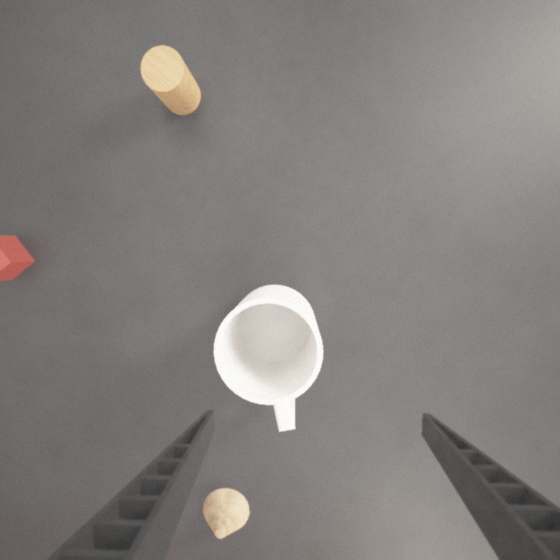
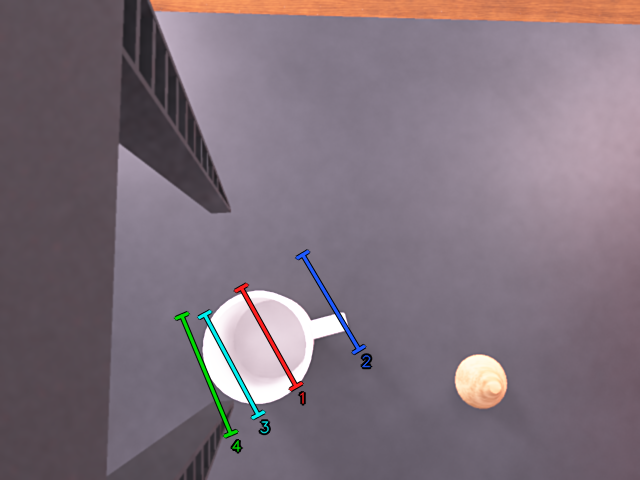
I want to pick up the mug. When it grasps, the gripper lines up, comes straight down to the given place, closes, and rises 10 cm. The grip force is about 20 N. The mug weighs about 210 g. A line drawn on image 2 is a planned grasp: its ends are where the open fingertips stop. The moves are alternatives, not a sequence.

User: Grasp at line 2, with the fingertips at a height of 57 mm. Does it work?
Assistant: Yes

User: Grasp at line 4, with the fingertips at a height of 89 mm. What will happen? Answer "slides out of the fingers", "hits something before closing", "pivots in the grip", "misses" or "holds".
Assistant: misses

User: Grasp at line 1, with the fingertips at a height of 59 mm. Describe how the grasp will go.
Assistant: It's held firmly, and lifts cleanly.
